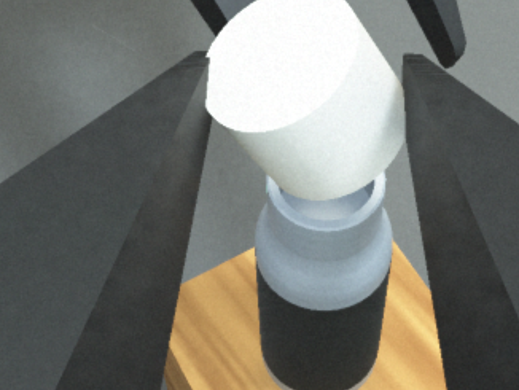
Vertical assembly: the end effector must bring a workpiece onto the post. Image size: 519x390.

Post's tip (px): [326, 177]
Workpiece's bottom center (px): [335, 129]
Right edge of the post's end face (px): [383, 180]
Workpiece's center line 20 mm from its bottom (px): [280, 60]
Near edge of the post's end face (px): [323, 227]
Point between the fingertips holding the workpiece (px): [308, 78]
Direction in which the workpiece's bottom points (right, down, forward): [0.43, 0.57, 0.70]
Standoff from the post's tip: 13 mm
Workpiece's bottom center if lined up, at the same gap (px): [328, 131]
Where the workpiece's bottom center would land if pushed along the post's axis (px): [332, 175]
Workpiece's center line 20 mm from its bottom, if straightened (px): [339, 49]

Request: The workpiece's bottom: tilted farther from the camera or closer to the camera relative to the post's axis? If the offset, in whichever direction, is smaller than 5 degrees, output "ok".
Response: ok

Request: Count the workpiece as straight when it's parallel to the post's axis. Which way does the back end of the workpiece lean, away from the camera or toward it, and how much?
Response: Toward the camera, 3 degrees.

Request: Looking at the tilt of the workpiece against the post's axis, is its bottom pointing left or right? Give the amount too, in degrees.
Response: Right, 25 degrees

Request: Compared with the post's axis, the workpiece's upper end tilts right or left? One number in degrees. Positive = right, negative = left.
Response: -25

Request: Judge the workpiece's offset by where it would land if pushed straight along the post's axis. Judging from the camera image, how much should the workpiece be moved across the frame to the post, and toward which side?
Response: 1 mm toward the left

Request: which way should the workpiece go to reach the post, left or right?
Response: left
